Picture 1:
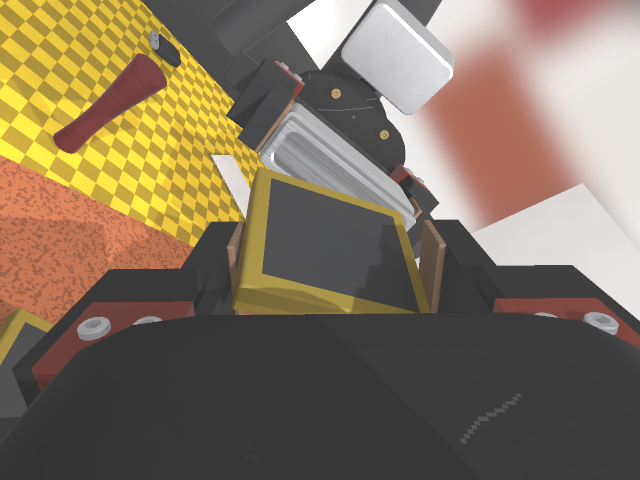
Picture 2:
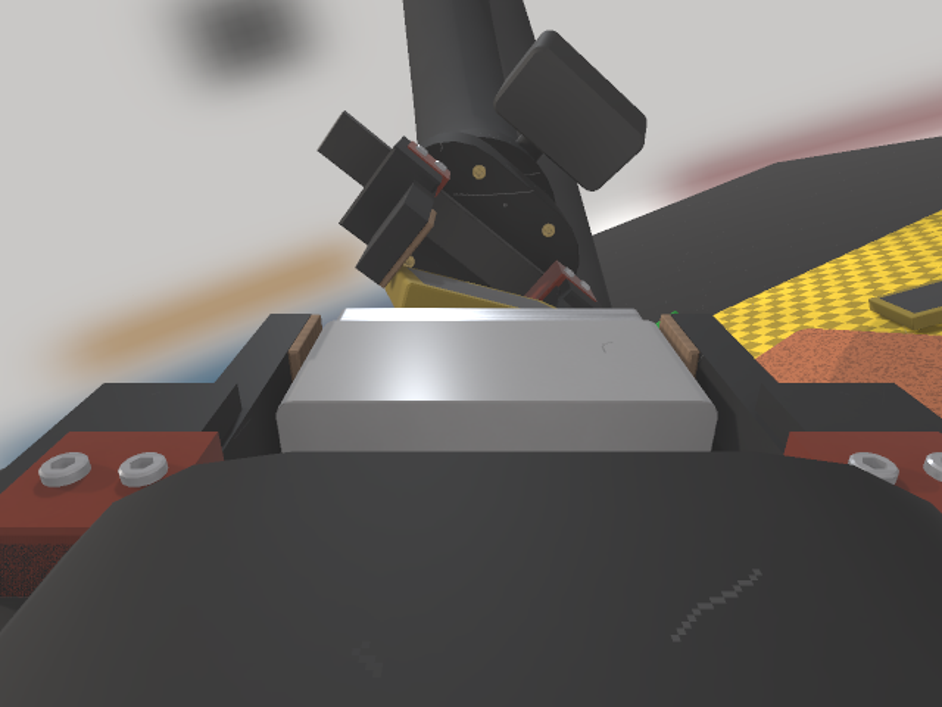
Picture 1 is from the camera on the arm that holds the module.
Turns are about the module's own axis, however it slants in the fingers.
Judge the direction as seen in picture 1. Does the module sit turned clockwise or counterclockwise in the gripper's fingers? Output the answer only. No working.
Clockwise
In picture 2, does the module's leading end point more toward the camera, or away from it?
Toward
